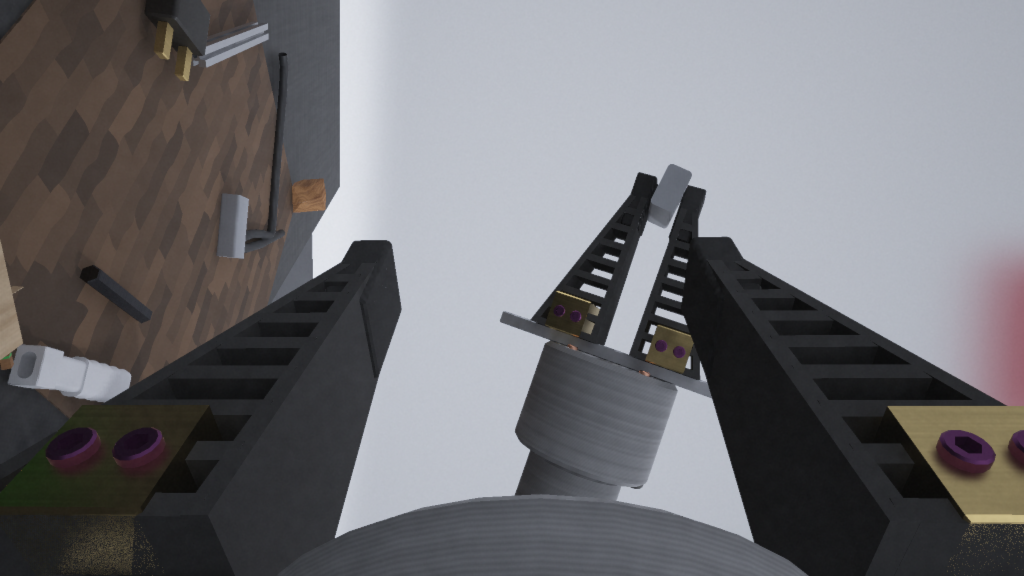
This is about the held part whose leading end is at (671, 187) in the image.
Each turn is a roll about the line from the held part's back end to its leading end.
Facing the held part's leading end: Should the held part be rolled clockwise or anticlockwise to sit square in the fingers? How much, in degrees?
8.0° anticlockwise
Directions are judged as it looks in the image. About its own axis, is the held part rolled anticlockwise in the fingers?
No
